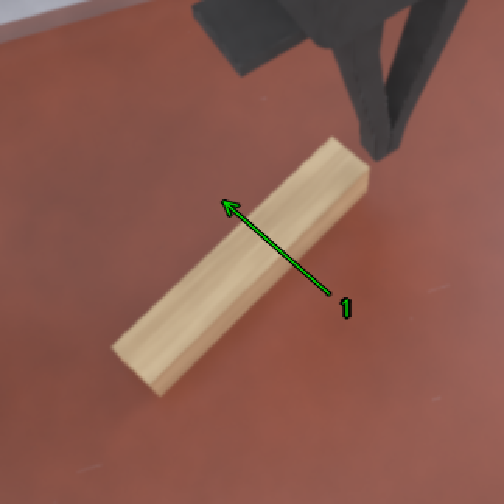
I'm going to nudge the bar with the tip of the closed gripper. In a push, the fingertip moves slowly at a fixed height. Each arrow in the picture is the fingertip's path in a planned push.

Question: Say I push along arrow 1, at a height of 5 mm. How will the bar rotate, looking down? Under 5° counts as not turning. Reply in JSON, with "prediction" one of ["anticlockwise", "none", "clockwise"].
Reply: {"prediction": "anticlockwise"}
